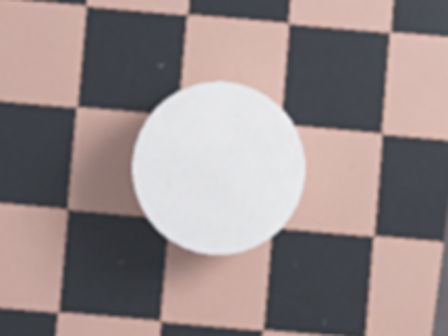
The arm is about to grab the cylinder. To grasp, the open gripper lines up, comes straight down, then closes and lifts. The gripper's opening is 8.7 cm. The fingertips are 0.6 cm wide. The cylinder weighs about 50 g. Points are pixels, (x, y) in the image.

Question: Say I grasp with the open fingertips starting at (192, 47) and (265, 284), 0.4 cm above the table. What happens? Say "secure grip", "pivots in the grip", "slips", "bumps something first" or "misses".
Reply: secure grip
